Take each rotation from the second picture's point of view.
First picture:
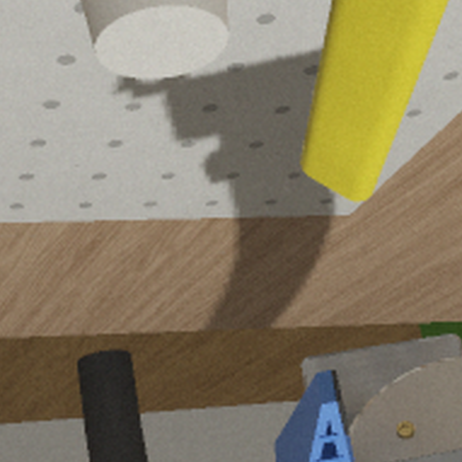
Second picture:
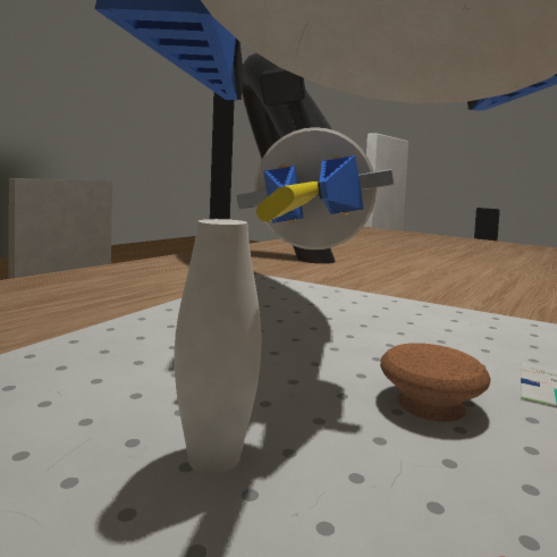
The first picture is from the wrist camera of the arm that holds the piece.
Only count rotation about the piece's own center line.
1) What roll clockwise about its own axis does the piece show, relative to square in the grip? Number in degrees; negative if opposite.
-30.2

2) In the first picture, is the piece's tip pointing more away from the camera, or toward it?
away

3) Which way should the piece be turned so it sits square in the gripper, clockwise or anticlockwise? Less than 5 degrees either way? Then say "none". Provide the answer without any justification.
clockwise
